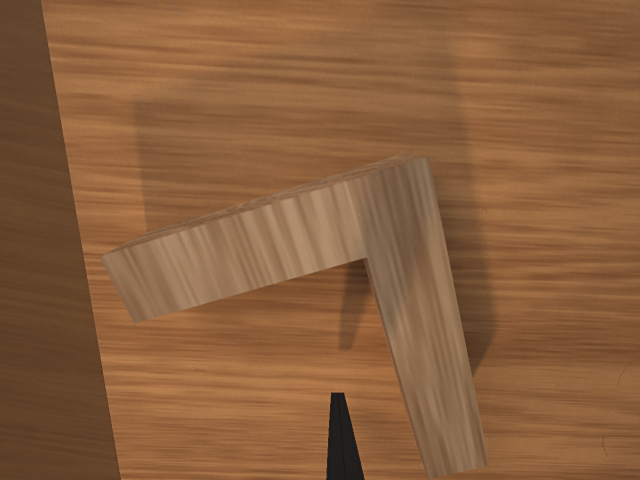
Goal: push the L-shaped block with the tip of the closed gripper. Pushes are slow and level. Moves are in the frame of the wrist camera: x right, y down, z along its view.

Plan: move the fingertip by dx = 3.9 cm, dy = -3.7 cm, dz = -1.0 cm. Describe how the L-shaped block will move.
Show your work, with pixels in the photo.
The push goes from (336, 404) to (431, 329).
In the photo, it goes mostly right.
The center of mass is at (351, 292).
The push's line passes below the center of mass.
Pushing right, below the center of mass, turns it counterclockwise.
Answer: It slides, and turns counterclockwise by about 20° (seen from above).
